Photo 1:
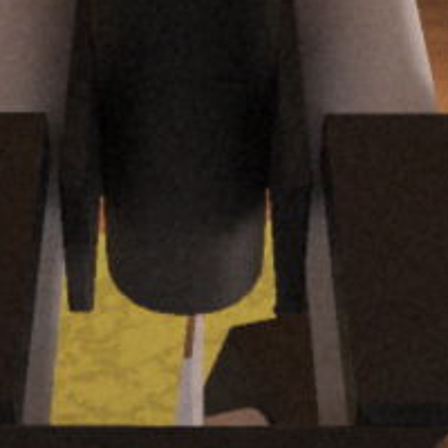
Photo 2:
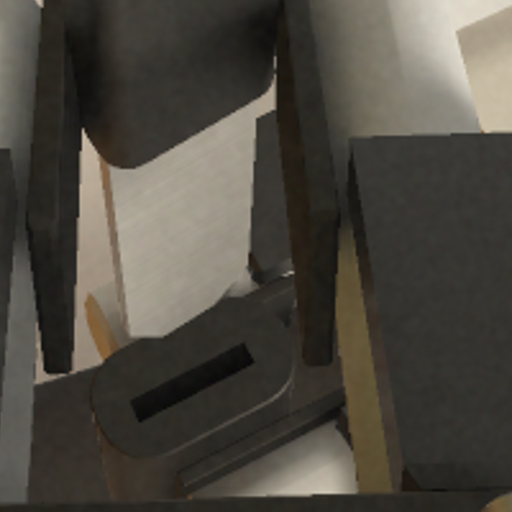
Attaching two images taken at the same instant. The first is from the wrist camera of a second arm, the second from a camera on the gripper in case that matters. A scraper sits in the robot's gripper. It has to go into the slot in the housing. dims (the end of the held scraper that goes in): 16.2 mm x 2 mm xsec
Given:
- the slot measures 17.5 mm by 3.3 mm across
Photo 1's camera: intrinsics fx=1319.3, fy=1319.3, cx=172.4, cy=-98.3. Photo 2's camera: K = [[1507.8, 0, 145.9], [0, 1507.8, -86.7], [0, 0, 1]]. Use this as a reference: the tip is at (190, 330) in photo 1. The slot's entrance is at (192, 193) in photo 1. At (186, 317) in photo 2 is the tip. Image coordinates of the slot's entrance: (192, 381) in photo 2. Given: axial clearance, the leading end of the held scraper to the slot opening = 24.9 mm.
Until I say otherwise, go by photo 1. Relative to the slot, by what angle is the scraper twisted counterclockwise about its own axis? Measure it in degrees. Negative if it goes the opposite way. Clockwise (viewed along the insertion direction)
5
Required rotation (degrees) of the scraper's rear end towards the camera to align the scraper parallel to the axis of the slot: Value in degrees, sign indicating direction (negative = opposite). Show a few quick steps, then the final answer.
Tip at (190, 330)
10 mm back along its center line: (189, 378)
If it were straight, that would be at (189, 378)
The difference has a component of 0.0 px closer to the camera
At about 7.47 px/mm, that's 0.0 / 7.47 = 0.0 mm
Its rear end leans asin(0.0 / 10) = 0° that way
Answer: 0
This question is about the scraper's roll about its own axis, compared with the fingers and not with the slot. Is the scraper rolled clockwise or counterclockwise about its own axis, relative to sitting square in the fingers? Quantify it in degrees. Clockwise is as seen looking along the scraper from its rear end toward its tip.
31° counterclockwise
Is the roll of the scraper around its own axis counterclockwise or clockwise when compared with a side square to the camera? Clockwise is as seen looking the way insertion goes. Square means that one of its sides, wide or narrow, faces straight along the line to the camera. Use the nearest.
Counterclockwise
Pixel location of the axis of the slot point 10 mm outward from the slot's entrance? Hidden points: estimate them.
(192, 253)
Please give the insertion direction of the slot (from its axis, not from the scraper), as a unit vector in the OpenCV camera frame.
[0.00, -0.79, -0.62]
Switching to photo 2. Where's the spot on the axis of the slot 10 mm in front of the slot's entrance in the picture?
(191, 357)
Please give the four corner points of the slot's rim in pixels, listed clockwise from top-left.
(128, 400), (243, 342), (255, 363), (139, 423)
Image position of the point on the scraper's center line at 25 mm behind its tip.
(183, 235)
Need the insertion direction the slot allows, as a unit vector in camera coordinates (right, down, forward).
[0.03, 0.57, 0.82]
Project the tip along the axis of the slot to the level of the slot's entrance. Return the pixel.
(188, 382)
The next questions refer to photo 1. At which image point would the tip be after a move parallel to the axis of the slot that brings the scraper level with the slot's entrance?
(191, 190)
